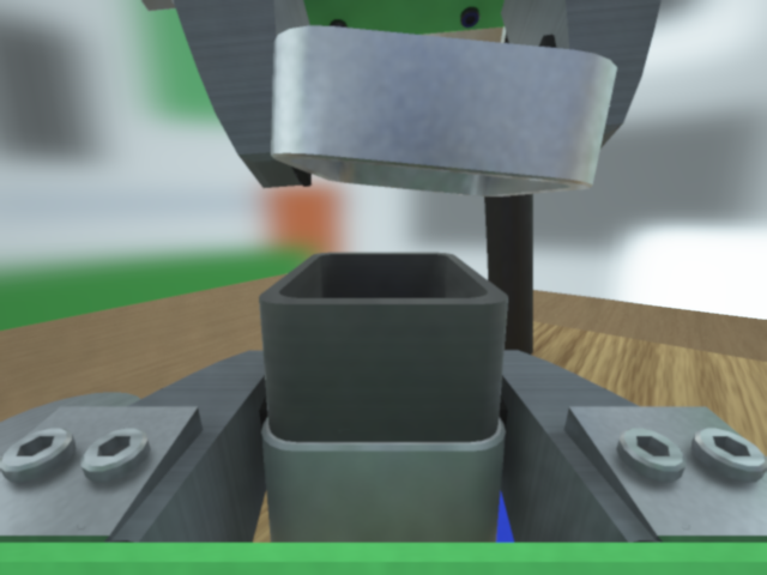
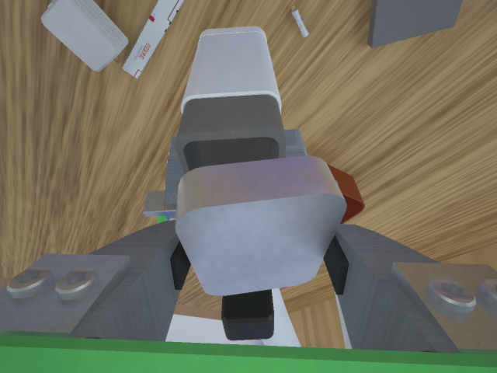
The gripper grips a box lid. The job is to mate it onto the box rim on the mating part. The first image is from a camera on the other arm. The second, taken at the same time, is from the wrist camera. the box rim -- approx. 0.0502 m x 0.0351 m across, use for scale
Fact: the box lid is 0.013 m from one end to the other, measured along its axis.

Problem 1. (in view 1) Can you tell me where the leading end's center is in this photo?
[418, 183]
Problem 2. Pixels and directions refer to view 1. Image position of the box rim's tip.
[383, 269]
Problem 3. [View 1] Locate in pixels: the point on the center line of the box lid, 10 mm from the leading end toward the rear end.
[424, 125]
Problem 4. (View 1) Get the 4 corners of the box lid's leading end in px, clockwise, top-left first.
[251, 150], [622, 186], [490, 197], [331, 182]
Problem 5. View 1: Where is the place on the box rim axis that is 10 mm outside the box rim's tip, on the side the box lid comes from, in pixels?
[383, 217]
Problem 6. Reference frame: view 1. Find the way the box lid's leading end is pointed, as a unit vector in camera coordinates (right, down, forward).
[-0.09, 0.97, 0.22]
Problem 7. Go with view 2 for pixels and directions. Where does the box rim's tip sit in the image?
[235, 186]
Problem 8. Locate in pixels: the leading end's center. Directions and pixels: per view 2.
[255, 222]
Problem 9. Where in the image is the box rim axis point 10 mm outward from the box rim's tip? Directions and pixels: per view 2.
[235, 207]
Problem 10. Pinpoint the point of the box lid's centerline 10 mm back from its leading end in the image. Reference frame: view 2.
[260, 249]
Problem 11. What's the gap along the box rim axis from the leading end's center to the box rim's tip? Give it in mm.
16.1 mm
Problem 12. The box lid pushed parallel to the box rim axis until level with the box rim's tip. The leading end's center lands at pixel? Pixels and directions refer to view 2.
[252, 186]
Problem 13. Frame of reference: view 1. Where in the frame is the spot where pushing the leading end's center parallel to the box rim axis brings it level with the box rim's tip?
[416, 270]
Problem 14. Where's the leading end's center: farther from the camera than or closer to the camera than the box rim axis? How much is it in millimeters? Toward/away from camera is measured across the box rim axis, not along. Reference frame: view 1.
closer, 0.4 mm
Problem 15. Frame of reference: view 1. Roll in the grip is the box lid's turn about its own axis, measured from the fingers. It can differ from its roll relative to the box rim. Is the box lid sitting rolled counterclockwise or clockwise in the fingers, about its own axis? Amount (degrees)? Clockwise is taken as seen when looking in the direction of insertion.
0°
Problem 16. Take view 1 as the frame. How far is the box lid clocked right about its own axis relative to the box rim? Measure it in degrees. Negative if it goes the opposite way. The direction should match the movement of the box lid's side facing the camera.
-1
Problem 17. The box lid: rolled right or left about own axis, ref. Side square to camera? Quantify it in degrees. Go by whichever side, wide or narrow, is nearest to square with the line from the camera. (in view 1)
right, 4°
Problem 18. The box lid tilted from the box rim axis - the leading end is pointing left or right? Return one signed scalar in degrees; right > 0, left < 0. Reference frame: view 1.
-5
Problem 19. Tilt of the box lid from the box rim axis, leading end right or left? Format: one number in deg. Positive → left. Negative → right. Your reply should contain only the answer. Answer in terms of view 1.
5
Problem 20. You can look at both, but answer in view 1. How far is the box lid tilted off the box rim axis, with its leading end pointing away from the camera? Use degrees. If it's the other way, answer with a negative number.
-1
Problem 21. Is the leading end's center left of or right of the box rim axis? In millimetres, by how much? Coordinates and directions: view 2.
right, 6.4 mm
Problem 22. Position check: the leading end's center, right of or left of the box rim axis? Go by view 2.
right
